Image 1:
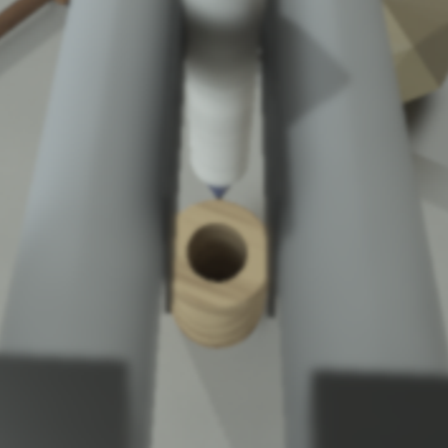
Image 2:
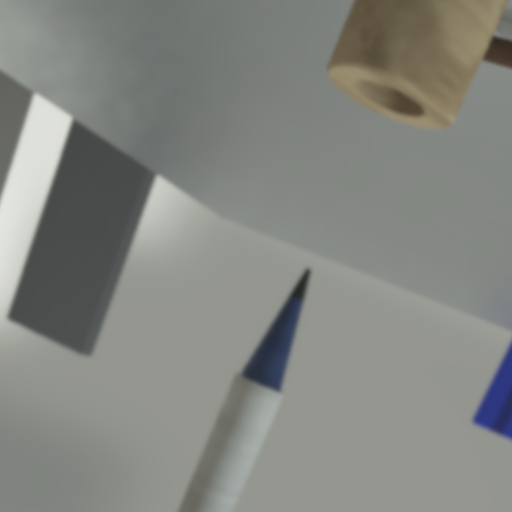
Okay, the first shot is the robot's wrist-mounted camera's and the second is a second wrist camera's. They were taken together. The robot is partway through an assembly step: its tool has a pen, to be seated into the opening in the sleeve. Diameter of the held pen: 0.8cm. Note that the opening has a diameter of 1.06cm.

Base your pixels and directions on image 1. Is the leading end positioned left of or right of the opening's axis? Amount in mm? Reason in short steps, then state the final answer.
Leading end at (219, 197), opening at (217, 252)
Gap along the axis ≈ 24.1 mm
Pushed straight in, it lands at (218, 238)
Its miss has a component of 2.1 px right
Scale that way ≈ 5.87 px/mm
Offset = 2.1 / 5.87 = 0.4 mm
So: right, 0.4 mm

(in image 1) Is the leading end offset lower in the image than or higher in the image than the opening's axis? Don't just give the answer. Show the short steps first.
Leading end at (219, 197), opening at (217, 252)
Gap along the axis ≈ 24.1 mm
Pushed straight in, it lands at (218, 238)
Its miss has a component of 13.8 px up in the image
Scale that way ≈ 5.73 px/mm
Offset = 13.8 / 5.73 = 2.4 mm
So: higher

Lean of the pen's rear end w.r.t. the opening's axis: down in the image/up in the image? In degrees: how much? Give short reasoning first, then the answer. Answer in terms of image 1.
Leading end at (219, 197)
50 mm back along its center line: (222, 62)
If it were straight, that would be at (220, 68)
The difference has a component of 5.3 px up in the image
At about 8.22 px/mm, that's 5.3 / 8.22 = 0.6 mm
Its rear end leans asin(0.6 / 50) = 1° that way, so its leading end points down in the image
So: up, 1°
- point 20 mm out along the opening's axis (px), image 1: (217, 220)
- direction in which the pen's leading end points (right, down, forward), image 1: [0.10, 0.42, 0.90]
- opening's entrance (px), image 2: (389, 98)
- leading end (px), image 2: (309, 268)
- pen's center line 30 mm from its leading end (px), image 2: (228, 456)
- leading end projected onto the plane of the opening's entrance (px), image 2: (380, 99)

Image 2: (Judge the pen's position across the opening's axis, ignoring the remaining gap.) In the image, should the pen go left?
No

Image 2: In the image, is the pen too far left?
Yes

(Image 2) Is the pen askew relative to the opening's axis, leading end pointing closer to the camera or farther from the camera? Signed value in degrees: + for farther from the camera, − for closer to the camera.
-1
